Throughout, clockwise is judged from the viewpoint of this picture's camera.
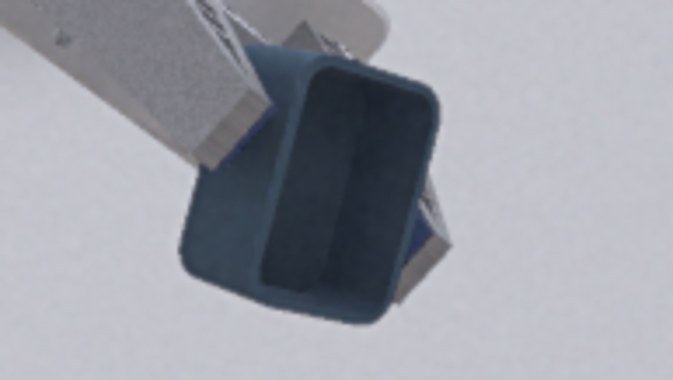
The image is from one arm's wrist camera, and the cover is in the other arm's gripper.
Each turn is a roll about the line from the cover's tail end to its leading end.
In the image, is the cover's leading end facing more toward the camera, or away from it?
Toward
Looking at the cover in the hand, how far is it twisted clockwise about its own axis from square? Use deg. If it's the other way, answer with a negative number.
-19
